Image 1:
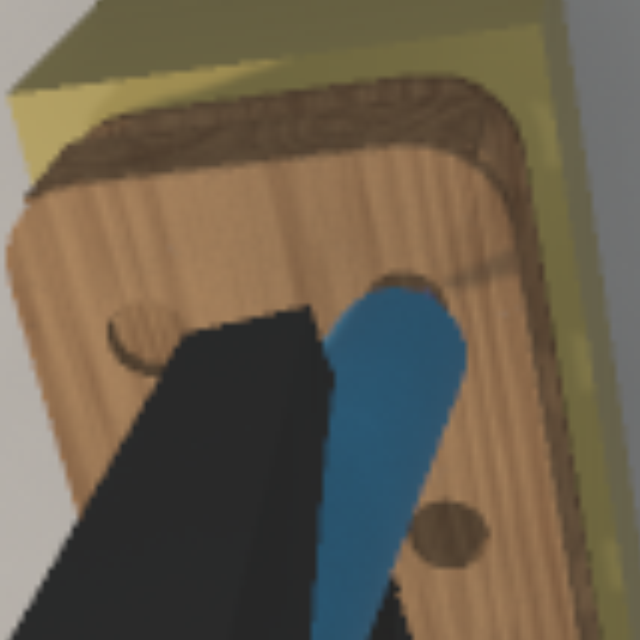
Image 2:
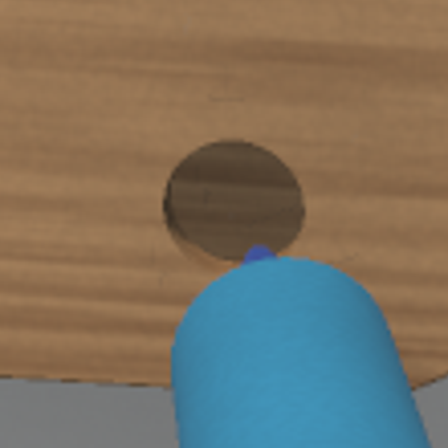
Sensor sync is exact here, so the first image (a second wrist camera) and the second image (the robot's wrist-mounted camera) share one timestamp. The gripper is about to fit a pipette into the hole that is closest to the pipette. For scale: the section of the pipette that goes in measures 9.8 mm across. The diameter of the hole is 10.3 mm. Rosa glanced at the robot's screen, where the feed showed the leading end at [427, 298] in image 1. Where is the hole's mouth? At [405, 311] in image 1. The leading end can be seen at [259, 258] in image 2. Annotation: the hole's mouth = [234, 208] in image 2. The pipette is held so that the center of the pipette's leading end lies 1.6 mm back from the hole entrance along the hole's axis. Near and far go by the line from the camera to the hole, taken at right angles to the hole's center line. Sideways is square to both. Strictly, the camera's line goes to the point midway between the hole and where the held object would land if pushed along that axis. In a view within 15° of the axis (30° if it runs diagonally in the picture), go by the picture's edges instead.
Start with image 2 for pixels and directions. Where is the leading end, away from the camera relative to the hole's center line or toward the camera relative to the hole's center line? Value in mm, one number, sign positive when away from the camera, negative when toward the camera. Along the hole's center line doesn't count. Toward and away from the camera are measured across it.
2.1

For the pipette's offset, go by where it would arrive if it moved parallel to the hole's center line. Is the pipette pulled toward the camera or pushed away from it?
pushed
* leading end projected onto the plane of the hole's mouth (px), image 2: [261, 252]
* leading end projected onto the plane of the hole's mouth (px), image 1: [428, 292]
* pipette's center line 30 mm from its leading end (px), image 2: [292, 401]
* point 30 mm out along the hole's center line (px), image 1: [372, 441]
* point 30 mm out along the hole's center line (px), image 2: [168, 341]
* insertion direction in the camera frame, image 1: [0.09, -0.42, 0.90]
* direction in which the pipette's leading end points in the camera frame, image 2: [-0.19, -0.31, 0.93]
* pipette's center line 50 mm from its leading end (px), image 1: [352, 444]

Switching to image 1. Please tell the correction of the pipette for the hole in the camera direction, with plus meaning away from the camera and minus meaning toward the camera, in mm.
+3.1 mm

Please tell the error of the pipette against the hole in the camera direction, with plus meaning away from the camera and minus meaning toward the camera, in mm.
-3.1 mm
